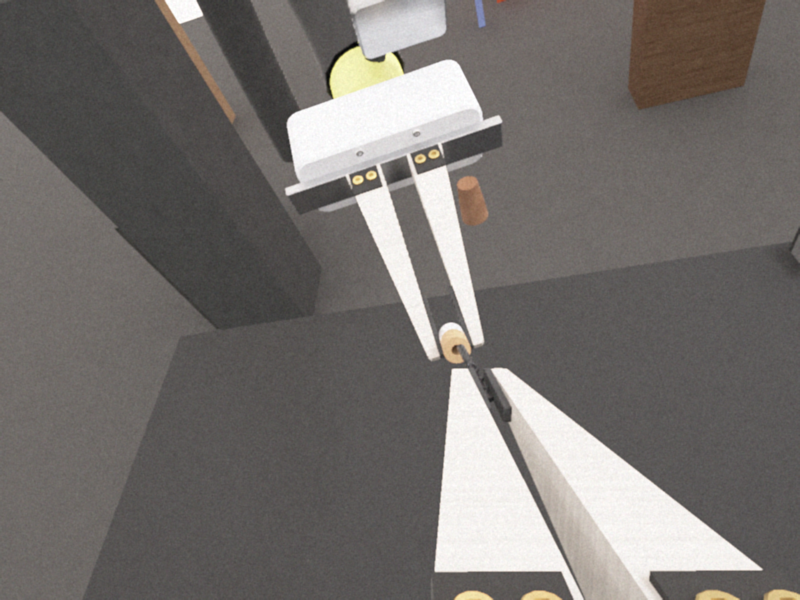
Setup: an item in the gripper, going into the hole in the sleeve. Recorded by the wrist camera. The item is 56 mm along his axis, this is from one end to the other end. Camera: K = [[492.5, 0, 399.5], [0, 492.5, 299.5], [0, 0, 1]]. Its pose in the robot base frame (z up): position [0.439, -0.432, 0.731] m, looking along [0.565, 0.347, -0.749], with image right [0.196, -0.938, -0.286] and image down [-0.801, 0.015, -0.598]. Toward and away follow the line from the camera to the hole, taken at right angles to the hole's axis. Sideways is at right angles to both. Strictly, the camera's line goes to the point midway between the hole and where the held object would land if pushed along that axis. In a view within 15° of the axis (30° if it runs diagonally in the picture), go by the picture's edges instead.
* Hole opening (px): [457, 350]
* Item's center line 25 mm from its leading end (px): [471, 367]
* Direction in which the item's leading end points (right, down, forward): [-0.04, -0.19, 0.98]
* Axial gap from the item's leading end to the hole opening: 8 mm
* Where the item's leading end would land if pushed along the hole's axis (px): [458, 342]
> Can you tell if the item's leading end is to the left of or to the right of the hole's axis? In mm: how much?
2 mm right
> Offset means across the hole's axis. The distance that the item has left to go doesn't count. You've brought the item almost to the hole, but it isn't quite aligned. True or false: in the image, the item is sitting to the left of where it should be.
False
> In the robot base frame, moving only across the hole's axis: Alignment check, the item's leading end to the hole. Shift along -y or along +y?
+y
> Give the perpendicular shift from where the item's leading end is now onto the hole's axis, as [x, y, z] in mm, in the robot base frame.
[-2.6, 0.8, -2.5]
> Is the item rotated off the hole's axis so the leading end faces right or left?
Left
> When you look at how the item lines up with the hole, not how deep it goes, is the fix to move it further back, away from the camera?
Yes
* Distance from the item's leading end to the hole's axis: 4 mm
